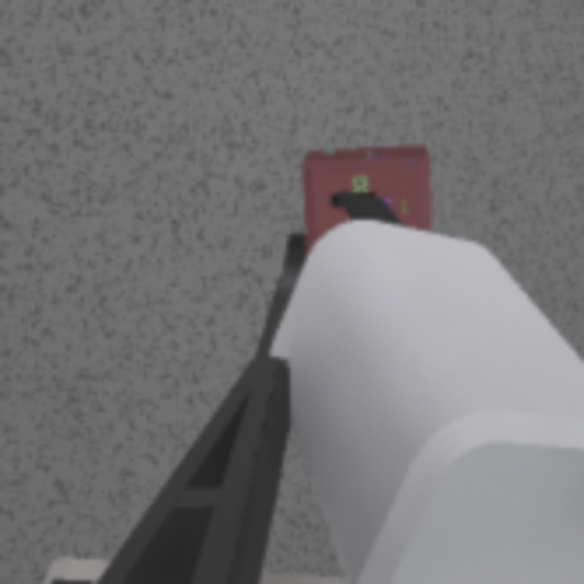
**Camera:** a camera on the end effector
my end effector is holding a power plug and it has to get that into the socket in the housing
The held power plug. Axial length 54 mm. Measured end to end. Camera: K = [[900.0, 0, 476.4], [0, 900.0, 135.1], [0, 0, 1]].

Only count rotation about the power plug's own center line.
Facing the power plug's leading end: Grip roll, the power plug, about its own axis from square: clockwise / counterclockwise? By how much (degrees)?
counterclockwise, 26 deg
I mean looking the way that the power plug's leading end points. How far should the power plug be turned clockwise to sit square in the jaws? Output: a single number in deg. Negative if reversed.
-26
